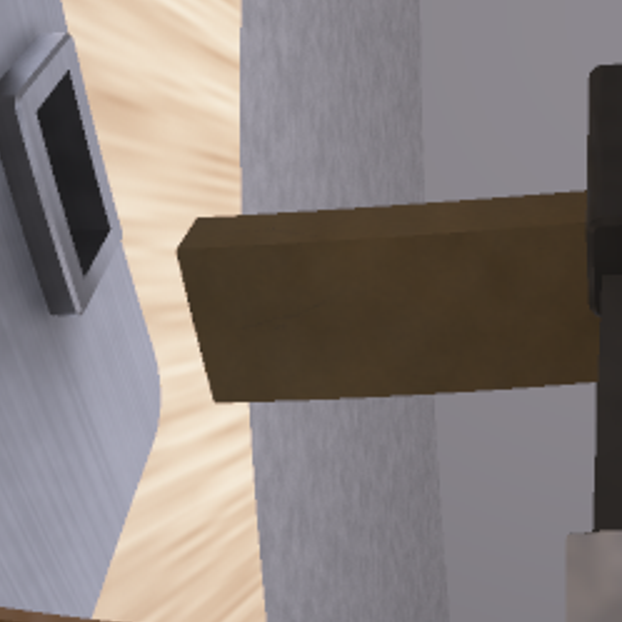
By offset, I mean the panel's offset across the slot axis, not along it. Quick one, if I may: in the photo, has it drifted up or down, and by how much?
Down, 12.9 mm

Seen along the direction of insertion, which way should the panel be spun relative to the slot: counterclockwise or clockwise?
It should be spun counterclockwise.

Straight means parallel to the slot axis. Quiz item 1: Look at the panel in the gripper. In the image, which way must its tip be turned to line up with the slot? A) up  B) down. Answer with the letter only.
A

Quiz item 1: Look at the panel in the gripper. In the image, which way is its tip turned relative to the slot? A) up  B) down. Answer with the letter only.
B

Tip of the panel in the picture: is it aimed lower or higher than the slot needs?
lower

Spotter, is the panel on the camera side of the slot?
No

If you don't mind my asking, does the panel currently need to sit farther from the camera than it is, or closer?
closer

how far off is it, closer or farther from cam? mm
farther, 4.5 mm
